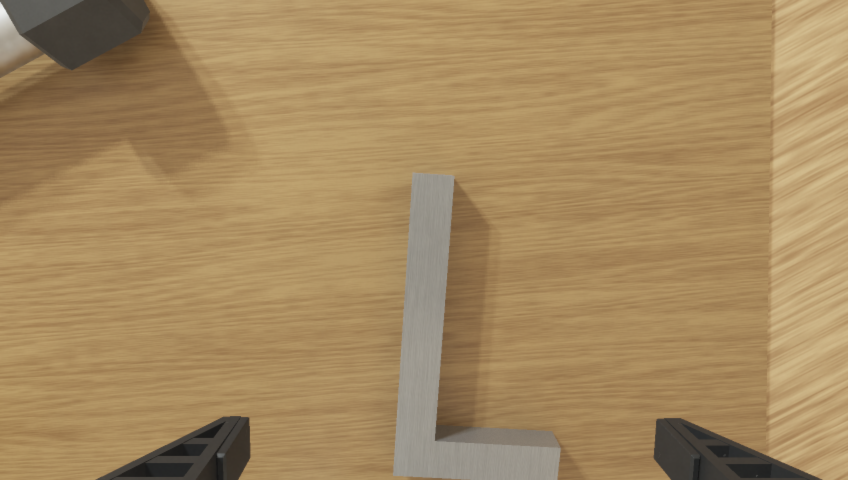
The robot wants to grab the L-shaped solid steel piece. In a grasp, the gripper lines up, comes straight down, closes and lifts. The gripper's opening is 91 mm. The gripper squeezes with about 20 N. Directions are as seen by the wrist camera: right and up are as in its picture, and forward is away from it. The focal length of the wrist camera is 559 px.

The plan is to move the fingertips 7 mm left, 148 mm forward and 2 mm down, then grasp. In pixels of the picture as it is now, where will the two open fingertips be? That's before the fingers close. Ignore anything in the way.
[330, 333] and [516, 335]

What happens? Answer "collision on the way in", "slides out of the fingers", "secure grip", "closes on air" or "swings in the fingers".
secure grip

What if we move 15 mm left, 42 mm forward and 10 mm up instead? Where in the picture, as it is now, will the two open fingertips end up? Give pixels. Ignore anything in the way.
[245, 354] and [548, 356]

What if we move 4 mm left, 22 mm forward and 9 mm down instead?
[260, 440] and [603, 441]

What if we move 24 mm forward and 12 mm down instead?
[278, 448] and [617, 449]
